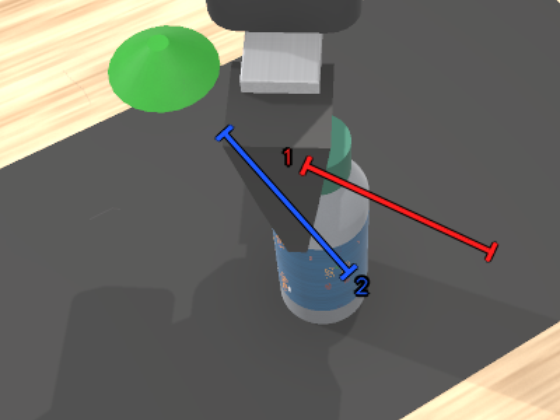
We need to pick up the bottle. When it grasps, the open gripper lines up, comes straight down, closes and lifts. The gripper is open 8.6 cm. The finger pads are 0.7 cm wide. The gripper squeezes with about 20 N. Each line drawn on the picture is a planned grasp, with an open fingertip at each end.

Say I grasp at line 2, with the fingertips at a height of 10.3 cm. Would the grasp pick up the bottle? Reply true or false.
false
